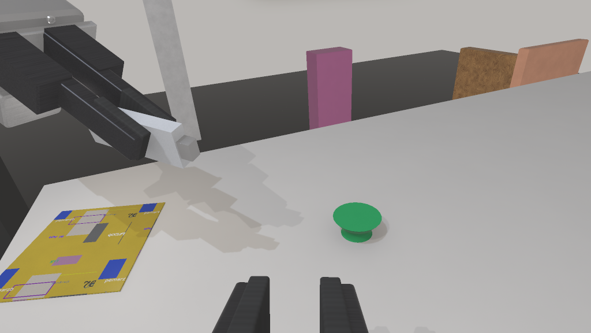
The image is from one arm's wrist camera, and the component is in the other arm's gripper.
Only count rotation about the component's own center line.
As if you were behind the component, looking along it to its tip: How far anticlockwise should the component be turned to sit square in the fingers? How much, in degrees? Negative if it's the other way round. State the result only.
11.6
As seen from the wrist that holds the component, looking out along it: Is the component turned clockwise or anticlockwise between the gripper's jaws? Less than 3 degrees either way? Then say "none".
clockwise
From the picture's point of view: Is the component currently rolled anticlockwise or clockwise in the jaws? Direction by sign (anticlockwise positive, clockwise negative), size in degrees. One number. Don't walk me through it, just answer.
11.6
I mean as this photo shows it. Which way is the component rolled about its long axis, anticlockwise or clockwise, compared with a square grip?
anticlockwise
